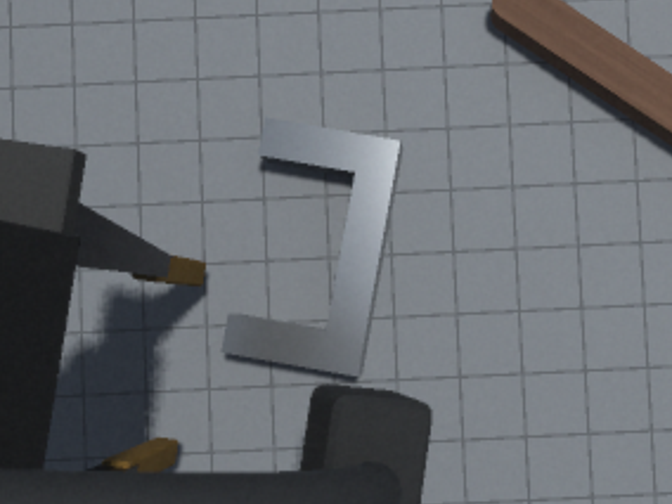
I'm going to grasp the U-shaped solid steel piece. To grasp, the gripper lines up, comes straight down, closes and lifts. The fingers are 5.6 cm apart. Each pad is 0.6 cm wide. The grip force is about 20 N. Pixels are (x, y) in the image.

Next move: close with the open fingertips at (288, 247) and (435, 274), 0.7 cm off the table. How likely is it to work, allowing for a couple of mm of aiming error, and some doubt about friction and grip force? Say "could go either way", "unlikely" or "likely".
likely
